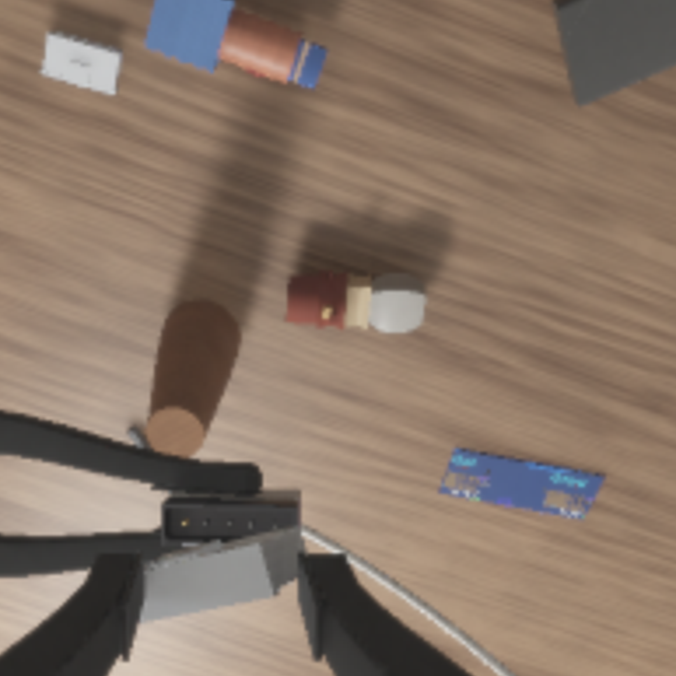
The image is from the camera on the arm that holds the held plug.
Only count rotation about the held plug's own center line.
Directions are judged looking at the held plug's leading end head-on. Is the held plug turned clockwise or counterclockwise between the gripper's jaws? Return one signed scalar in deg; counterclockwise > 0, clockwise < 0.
-19.0

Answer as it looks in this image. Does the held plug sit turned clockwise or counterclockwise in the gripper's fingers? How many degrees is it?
19.0° counterclockwise

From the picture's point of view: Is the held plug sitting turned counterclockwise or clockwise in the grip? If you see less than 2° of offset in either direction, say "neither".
Counterclockwise

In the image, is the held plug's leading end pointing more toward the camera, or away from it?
Away
